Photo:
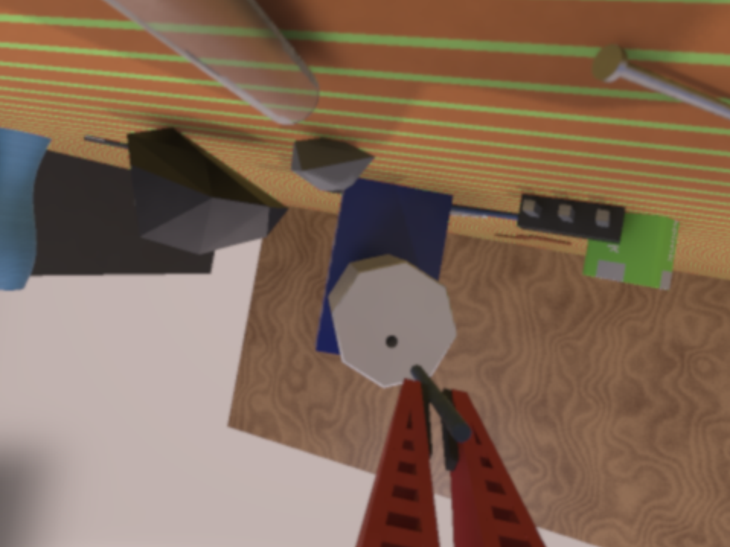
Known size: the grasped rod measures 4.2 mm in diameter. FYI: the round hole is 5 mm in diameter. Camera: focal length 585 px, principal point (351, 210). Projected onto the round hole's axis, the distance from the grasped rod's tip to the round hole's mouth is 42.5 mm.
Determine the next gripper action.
Shift the grasped rod 2.1 mm left and 0.8 mm toward the top of the picture. Then guide it straight in.
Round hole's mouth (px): (391, 341)
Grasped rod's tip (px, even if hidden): (416, 370)
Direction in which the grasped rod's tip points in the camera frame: [-0.06, 0.04, 1.00]
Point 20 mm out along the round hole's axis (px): (399, 352)
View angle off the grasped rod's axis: 16°
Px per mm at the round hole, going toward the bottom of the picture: 2.6
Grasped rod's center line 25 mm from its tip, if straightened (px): (432, 393)
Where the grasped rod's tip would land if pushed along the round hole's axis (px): (397, 343)
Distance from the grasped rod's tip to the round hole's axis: 2.2 mm
